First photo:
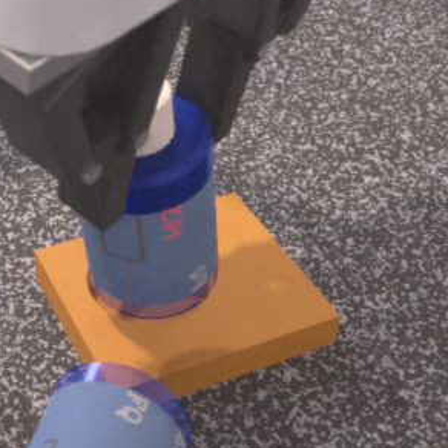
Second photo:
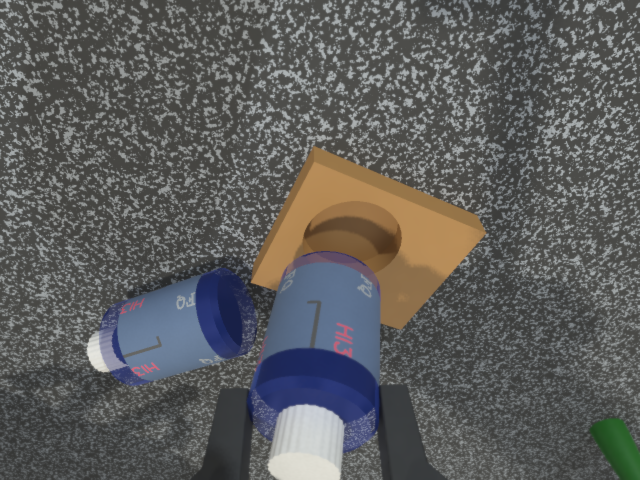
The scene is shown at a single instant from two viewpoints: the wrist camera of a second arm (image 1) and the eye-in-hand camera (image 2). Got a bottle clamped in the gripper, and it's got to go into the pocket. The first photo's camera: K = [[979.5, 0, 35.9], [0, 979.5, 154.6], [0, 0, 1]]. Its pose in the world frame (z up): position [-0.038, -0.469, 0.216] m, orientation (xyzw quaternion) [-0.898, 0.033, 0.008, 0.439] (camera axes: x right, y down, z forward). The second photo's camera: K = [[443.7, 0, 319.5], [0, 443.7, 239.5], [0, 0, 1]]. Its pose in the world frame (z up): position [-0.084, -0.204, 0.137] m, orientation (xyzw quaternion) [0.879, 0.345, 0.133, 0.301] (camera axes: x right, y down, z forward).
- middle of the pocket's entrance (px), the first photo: (148, 278)
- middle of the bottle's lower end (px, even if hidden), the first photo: (154, 272)
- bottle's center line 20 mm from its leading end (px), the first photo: (148, 222)
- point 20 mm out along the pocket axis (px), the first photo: (150, 227)
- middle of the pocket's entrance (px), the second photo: (352, 242)
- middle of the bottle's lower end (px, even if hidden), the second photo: (330, 286)
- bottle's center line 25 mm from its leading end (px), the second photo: (322, 342)
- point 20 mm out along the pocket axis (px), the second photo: (357, 280)
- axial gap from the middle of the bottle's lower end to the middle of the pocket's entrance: 14.1 mm
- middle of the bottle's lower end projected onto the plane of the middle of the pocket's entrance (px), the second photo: (328, 260)
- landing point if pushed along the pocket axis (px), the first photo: (152, 308)
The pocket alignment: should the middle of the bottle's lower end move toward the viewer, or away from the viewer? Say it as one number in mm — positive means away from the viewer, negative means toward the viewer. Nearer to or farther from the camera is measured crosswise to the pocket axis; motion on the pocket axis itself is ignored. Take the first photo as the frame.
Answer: 11.7
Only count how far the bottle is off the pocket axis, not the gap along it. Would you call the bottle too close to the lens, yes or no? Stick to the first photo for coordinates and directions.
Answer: Yes
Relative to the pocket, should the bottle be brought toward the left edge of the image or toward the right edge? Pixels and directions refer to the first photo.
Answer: It should be brought toward the left edge.
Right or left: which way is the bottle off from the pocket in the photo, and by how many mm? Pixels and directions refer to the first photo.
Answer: Right, 1.6 mm
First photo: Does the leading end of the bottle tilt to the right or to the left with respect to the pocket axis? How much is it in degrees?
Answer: 6° right
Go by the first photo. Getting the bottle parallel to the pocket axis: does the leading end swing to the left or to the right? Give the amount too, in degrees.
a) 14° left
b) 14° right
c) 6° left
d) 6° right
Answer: c
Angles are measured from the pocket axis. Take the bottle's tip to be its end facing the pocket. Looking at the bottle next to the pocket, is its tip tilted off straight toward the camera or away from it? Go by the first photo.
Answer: Its tip is tilted off away from the camera.
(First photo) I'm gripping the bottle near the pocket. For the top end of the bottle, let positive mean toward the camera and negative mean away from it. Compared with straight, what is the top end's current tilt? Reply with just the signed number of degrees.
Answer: 6
